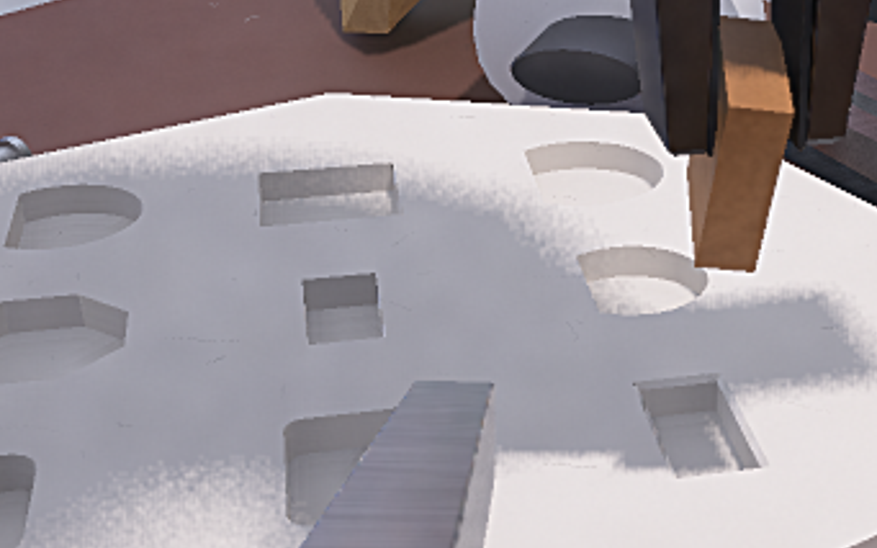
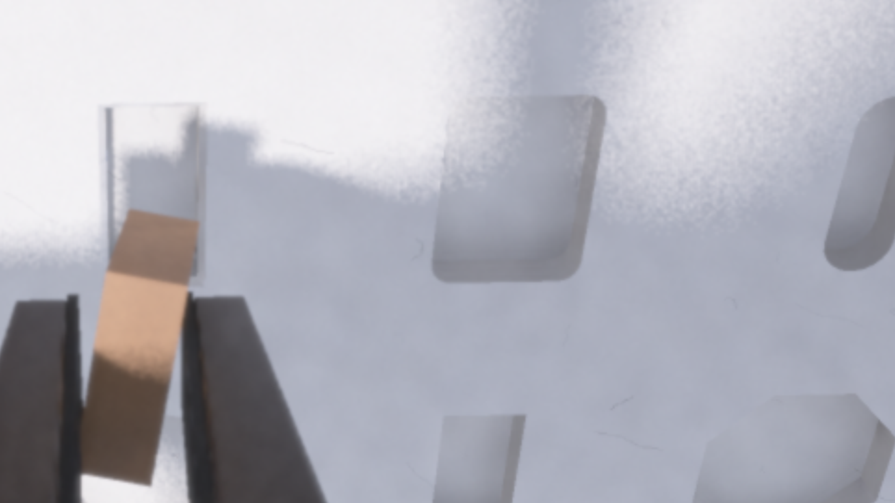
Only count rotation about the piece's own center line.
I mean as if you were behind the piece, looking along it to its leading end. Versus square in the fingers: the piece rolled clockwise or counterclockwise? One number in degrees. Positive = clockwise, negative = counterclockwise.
+10
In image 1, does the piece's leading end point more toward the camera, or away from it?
away
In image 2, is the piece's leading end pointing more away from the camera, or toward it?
away
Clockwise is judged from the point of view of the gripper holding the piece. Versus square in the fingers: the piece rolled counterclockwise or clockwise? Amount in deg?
clockwise, 10°
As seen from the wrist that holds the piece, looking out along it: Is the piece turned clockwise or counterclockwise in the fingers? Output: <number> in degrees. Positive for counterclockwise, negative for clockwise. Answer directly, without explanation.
-10
